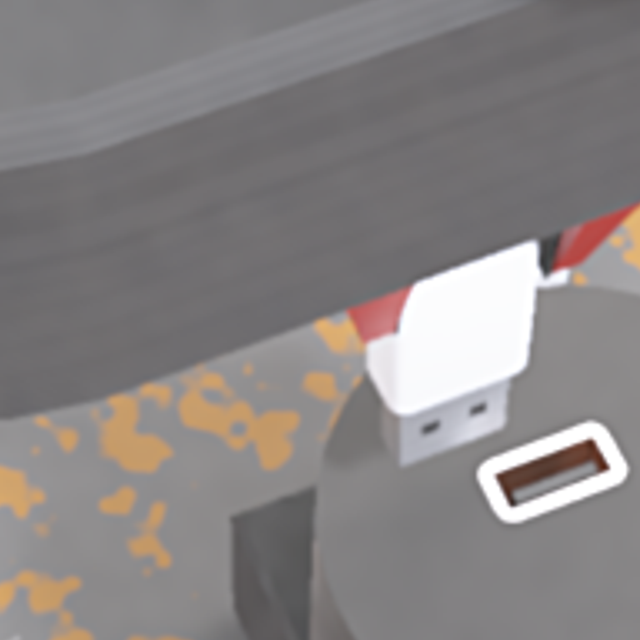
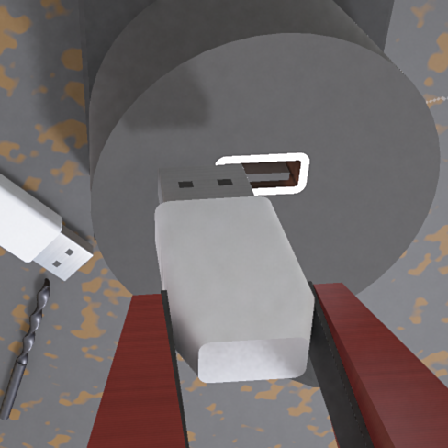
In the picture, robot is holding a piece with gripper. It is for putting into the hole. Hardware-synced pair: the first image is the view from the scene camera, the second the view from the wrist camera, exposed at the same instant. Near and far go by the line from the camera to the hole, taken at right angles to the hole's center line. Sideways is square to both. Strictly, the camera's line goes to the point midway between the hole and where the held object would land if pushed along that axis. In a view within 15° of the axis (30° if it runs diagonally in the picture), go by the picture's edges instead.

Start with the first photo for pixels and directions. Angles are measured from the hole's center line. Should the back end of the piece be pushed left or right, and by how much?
Right, 2°
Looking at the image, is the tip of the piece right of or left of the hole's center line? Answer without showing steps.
Left
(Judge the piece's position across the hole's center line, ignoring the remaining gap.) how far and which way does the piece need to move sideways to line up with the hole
12.0 mm right
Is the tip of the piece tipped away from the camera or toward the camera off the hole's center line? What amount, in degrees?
Toward, 3°
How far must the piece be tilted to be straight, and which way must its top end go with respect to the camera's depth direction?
3 degrees, top end toward the camera
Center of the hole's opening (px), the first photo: x=552, y=472
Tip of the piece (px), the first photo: x=442, y=431
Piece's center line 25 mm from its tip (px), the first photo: x=451, y=290
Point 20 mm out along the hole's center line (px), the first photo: x=574, y=378
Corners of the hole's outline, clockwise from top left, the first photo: x=489, y=473, x=594, y=433, x=615, y=471, x=509, y=512
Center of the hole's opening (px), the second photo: x=260, y=175
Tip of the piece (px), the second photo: x=199, y=178
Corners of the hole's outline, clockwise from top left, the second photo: x=222, y=163, x=302, y=159, x=298, y=186, x=220, y=190
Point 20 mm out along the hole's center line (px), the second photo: x=292, y=251
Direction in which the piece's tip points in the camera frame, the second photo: [-0.04, -0.55, 0.84]
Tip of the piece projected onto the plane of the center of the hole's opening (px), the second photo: x=191, y=150
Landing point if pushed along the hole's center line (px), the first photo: x=437, y=469
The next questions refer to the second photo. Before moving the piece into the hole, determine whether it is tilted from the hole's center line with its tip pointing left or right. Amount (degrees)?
Left, 1°
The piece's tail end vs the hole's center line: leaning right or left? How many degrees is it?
Right, 1°
